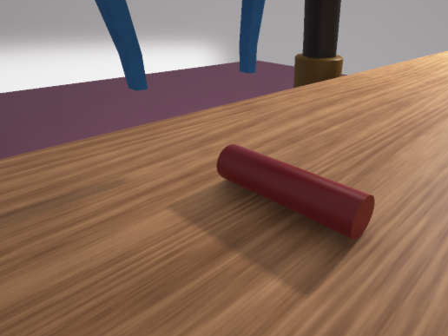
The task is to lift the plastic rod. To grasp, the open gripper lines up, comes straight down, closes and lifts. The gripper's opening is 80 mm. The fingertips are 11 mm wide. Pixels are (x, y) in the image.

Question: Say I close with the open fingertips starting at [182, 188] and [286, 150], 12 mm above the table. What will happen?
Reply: It's held firmly, and lifts cleanly.
